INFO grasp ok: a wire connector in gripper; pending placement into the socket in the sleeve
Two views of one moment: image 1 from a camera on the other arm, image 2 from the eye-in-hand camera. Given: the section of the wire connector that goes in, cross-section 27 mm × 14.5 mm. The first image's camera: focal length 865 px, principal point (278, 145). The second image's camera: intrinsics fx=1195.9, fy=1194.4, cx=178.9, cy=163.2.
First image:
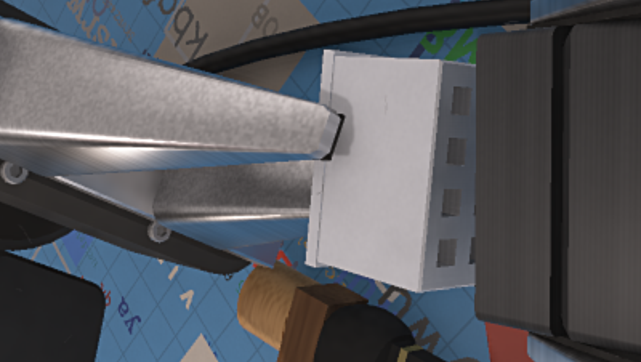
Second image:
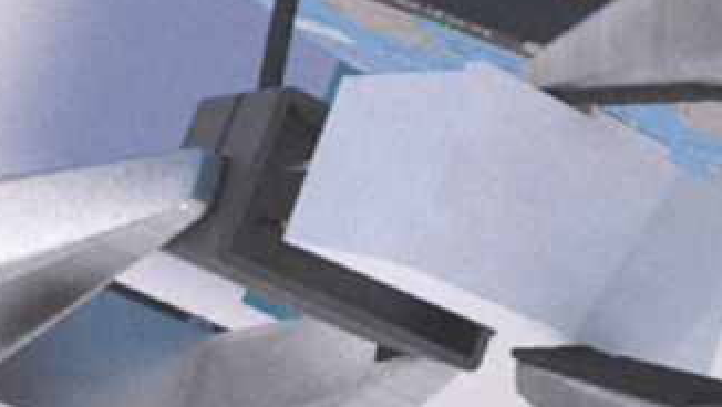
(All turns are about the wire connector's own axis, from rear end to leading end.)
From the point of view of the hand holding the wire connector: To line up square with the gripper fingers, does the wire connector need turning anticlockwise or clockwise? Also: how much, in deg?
21° anticlockwise

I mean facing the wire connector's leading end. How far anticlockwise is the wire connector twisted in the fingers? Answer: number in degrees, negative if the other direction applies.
21

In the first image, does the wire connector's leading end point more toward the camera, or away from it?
toward

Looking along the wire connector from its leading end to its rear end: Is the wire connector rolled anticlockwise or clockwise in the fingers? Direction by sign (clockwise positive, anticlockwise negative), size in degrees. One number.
-21

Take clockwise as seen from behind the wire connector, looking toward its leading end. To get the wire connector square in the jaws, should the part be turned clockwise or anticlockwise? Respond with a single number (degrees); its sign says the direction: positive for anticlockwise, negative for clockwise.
21
